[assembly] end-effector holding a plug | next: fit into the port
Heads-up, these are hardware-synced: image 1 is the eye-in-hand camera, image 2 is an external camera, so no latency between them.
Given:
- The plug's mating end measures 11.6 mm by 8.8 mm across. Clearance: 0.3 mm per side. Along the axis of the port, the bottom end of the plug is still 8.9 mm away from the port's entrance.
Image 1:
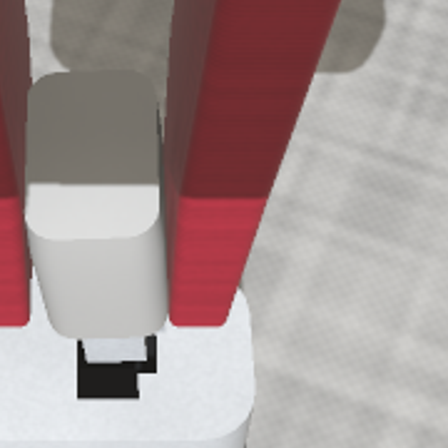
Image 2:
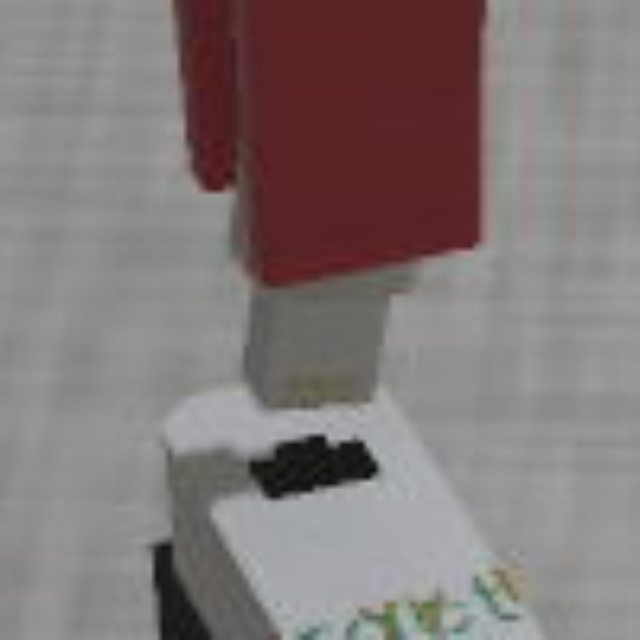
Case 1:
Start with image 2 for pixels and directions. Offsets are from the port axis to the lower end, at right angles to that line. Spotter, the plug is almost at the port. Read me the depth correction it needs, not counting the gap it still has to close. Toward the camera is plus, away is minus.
+0.9 mm
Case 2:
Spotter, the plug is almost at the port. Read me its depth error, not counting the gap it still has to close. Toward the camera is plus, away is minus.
-0.9 mm
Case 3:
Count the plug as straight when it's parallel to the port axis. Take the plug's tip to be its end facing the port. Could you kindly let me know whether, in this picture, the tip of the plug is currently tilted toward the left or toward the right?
The tip is tilted toward the left.
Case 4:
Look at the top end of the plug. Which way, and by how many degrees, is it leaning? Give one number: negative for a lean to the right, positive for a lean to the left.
-9.8°
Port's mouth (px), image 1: x=107, y=352
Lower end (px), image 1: x=116, y=313
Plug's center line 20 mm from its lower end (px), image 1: x=104, y=239
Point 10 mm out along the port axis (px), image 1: x=108, y=309
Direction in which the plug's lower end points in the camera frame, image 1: [0.07, 0.46, 0.88]
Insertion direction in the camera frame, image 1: [0.00, 0.60, 0.80]
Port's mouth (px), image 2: x=314, y=469
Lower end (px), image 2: x=306, y=390
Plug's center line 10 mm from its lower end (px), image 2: x=319, y=307
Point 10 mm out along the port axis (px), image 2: x=309, y=385
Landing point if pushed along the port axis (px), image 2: x=311, y=464
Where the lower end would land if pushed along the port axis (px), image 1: x=115, y=352
